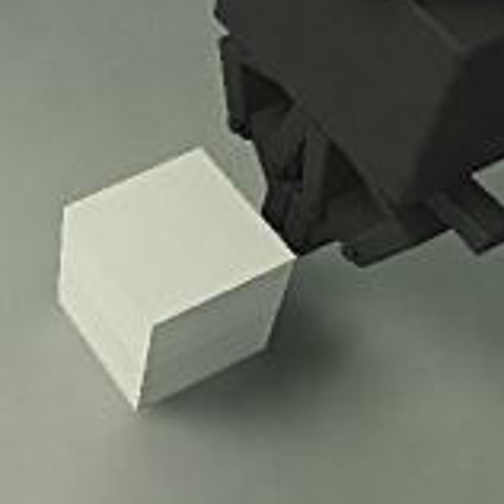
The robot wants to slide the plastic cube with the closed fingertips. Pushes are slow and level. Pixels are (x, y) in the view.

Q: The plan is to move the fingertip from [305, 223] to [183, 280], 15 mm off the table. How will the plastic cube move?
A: It slides along with almost no turn.
